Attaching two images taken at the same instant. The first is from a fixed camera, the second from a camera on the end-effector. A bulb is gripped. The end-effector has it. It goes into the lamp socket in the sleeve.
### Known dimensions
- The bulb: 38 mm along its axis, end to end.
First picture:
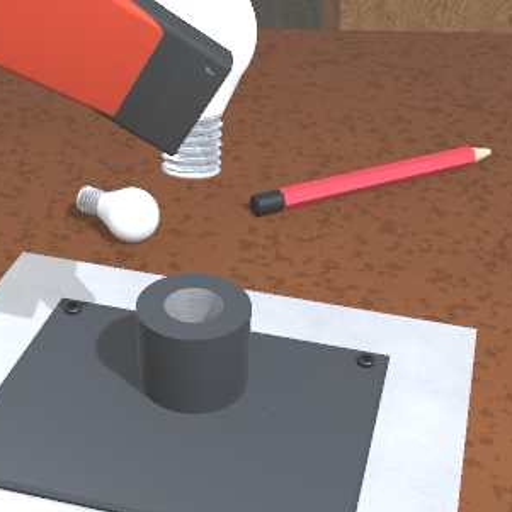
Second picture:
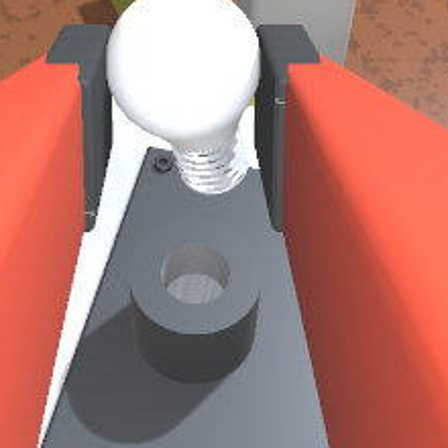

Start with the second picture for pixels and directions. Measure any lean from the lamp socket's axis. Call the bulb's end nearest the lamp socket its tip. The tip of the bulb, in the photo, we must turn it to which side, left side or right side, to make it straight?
left
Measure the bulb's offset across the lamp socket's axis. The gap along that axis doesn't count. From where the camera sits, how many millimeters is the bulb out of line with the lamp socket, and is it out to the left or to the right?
3 mm, to the right
